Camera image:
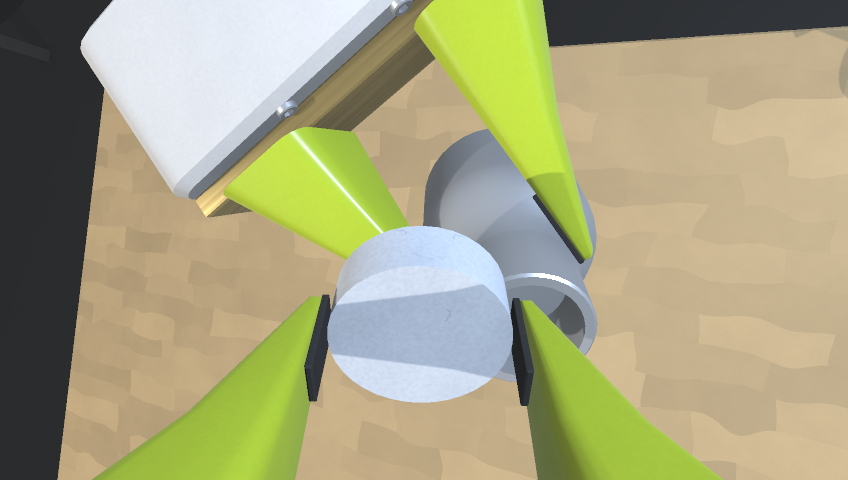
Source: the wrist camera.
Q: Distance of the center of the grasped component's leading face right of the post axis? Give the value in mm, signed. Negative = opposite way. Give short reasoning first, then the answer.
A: Leading end at (421, 296), post at (527, 332)
Gap along the axis ≈ 1.5 mm
Pushed straight on, it lands at (421, 291)
Its miss has a component of 102.3 px left
Scale that way ≈ 5.05 px/mm
Offset = 102.3 / 5.05 = 20.3 mm
=> -20.3
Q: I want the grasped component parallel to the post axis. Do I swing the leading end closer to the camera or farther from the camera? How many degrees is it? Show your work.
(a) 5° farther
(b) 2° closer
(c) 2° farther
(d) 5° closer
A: If it were straight, the grasped component would be seen about 35° from end-on
It's seen about 40° from end-on
Its back end leans 40 - 35 = 5° farther from the camera, so its leading end points closer to the camera
=> a
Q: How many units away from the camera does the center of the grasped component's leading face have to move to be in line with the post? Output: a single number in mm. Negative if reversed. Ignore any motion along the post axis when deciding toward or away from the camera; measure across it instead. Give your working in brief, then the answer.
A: Leading end at (421, 296), post at (527, 332)
Gap along the axis ≈ 1.5 mm
Pushed straight on, it lands at (421, 291)
Its miss has a component of 49.7 px closer to the camera
Scale that way ≈ 4.08 px/mm
Offset = 49.7 / 4.08 = 12.2 mm
=> +12.2
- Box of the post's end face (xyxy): [461, 277, 594, 382]
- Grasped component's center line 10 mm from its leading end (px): (420, 331)
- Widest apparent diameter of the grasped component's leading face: 168 px
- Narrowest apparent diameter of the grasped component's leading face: 130 px
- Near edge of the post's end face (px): (525, 277)
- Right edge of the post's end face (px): (595, 327)
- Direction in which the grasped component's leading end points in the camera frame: [0.01, -0.56, 0.83]
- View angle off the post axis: 39°
